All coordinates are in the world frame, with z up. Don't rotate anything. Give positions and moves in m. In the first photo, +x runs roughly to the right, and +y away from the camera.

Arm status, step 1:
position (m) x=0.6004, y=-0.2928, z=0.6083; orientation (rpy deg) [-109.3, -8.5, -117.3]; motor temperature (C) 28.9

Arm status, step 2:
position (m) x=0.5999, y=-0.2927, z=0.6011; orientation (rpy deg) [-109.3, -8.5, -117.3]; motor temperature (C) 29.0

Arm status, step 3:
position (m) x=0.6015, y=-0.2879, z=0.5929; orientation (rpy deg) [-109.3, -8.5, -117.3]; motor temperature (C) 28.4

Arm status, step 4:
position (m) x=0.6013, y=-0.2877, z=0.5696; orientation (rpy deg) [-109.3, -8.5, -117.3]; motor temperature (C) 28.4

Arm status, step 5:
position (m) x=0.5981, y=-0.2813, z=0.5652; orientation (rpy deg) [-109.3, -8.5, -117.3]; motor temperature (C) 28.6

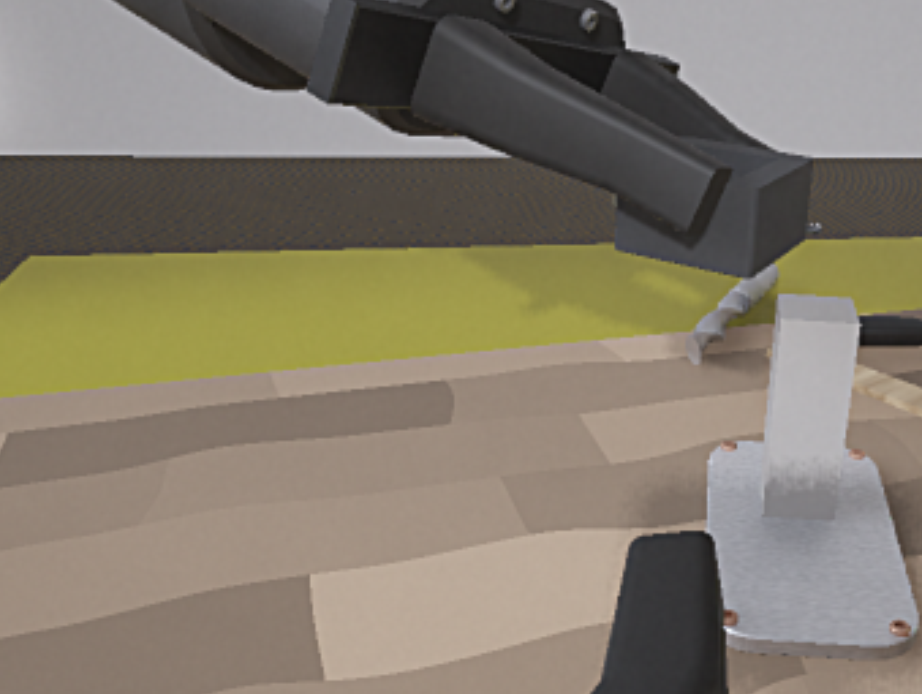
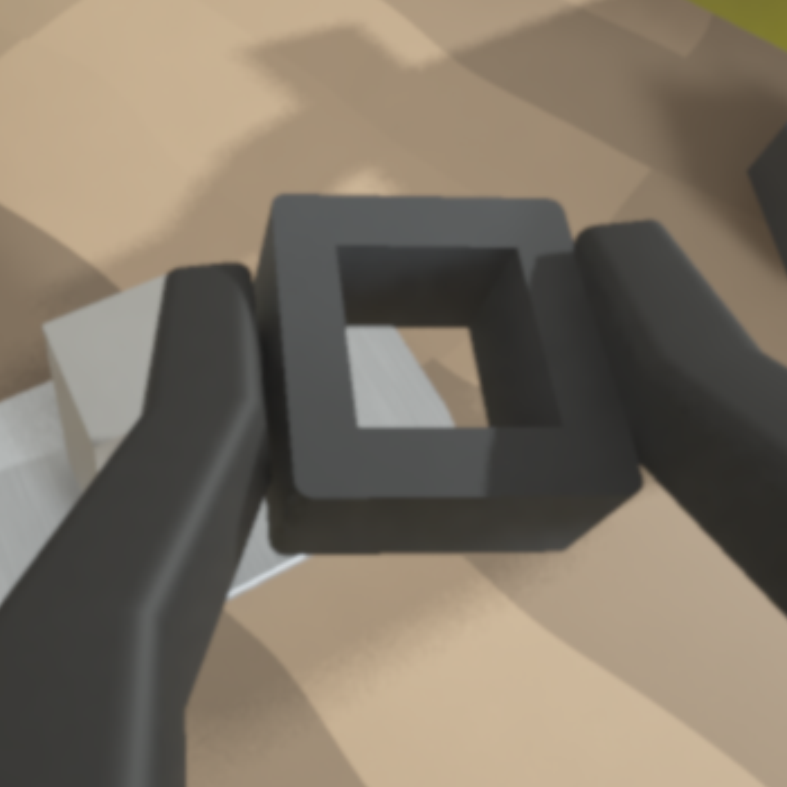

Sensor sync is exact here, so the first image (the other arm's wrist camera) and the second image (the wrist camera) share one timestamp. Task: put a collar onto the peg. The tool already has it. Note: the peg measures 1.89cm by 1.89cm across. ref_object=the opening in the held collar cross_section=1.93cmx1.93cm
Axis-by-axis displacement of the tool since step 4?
x=-0.0032, y=0.0064, z=-0.0044

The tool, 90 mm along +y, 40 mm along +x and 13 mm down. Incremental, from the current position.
x=0.0400, y=0.0900, z=-0.0130

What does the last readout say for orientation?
[-109.3, -8.5, -117.3]
